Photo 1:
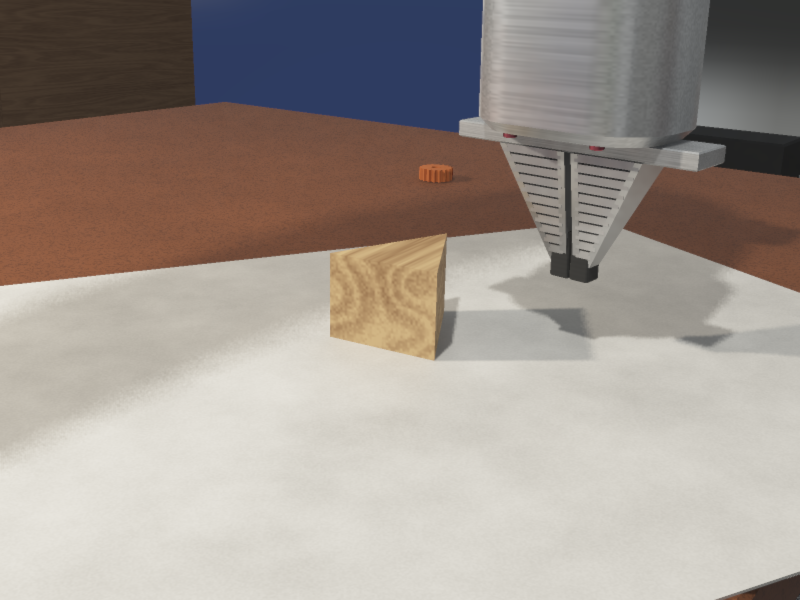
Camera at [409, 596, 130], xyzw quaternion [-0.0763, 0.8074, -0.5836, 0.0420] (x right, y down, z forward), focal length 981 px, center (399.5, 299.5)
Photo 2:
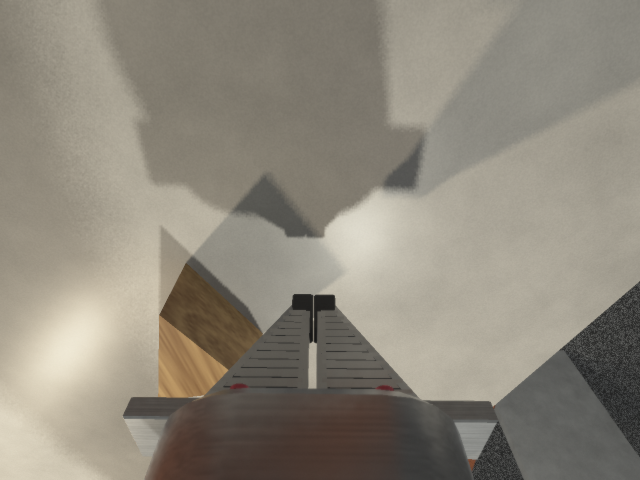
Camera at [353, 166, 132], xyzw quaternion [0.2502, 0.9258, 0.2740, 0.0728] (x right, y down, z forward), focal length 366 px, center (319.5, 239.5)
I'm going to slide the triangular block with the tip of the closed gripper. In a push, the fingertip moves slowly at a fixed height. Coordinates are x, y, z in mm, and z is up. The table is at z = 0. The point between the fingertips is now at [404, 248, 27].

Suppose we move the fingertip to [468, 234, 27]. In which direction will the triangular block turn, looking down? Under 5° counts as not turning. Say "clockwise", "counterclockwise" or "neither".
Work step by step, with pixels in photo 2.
The push goes from [313, 301] to [163, 337].
In photo 2, it goes mostly left.
The center of mass is at [202, 341]. Projected to the push's height, it's at [195, 360].
The push's line passes above the center of mass.
Pushing left, above the center of mass, turns it counterclockwise.
Answer: counterclockwise
